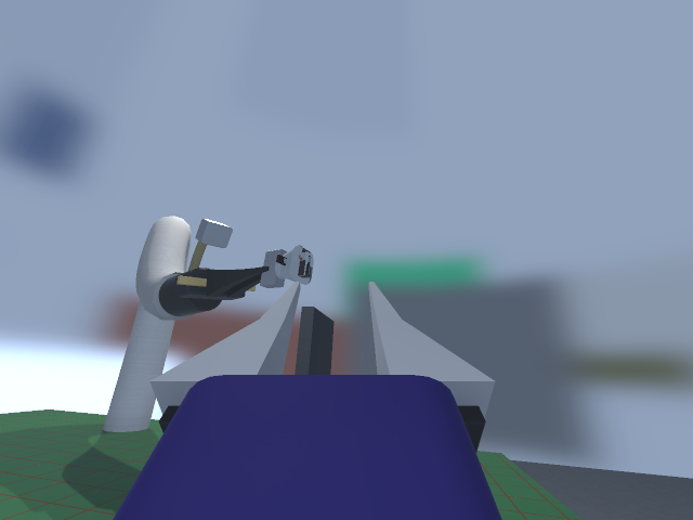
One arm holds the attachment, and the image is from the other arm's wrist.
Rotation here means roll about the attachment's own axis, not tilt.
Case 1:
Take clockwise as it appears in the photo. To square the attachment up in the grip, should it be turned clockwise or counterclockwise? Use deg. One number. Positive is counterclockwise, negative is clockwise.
+10
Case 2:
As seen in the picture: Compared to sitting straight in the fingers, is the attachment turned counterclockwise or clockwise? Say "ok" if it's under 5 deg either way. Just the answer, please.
clockwise
